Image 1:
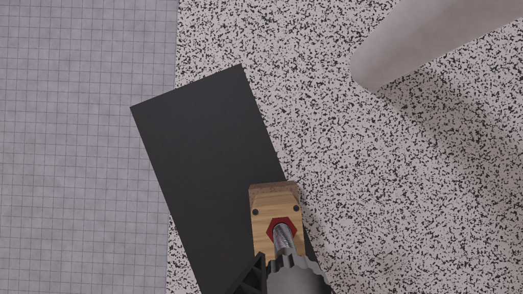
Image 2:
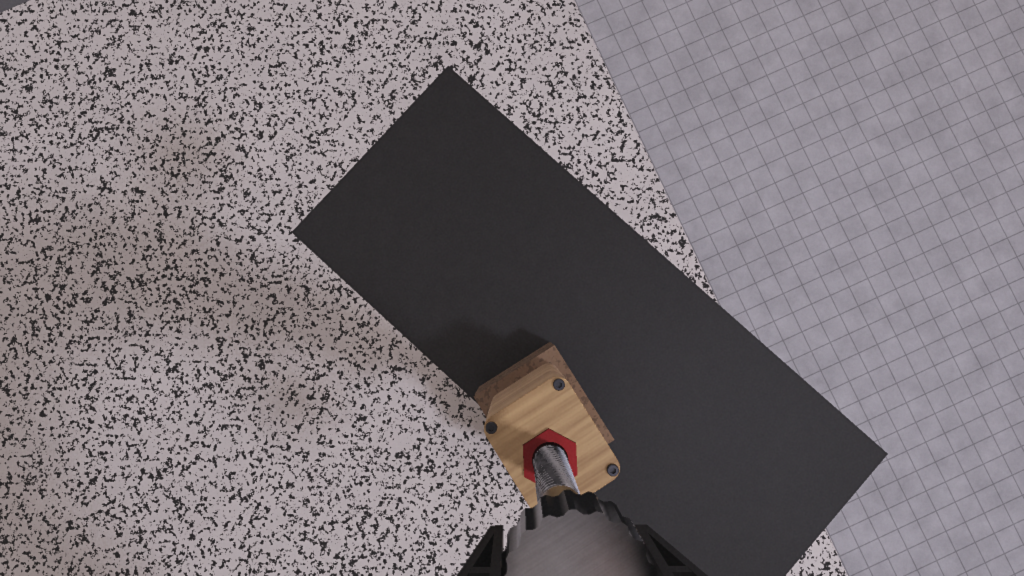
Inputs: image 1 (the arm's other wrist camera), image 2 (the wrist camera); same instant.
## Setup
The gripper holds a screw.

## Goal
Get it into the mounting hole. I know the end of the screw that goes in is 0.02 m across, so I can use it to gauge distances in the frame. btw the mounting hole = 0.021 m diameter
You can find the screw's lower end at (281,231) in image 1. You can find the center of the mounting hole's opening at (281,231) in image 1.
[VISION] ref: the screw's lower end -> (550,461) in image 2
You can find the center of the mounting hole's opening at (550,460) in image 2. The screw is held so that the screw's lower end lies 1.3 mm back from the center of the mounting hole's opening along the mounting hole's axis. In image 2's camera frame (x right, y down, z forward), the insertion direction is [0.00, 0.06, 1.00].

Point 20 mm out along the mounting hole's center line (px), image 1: (282,238)
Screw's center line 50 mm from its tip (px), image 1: (285,252)
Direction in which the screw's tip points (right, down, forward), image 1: [0.01, 0.00, 1.00]
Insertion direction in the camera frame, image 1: [0.02, 0.00, 1.00]
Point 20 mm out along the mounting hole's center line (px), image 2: (553,472)
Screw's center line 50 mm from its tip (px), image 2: (558,497)
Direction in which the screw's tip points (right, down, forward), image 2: [0.00, 0.06, 1.00]
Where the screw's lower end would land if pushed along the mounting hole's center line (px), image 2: (550,460)
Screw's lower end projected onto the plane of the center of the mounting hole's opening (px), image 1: (281,231)
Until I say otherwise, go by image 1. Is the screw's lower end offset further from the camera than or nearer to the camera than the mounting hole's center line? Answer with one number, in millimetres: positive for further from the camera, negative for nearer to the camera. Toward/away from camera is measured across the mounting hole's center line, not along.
-0.3
